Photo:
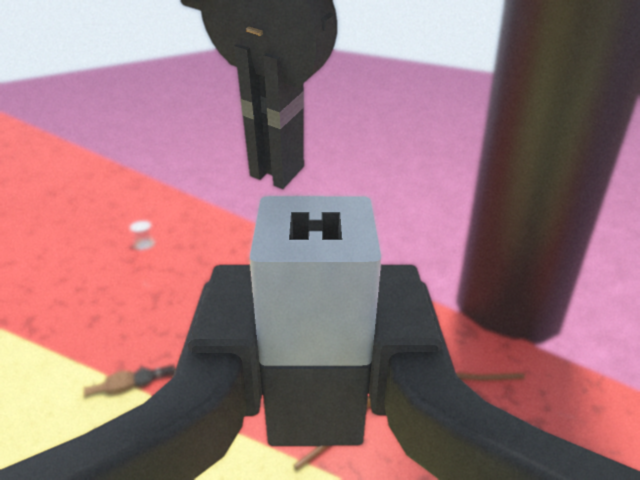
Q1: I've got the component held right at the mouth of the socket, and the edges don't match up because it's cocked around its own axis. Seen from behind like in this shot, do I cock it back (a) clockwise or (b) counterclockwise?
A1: b

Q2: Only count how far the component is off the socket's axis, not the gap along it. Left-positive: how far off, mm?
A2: 4.2 mm

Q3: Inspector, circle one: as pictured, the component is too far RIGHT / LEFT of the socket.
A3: Left

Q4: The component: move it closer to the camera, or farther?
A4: Closer

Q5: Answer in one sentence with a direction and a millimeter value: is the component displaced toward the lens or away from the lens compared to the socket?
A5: It is displaced 10.6 mm away from the lens.

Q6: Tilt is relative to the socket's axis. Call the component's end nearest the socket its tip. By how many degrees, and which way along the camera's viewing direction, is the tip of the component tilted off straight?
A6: 14° away from the camera
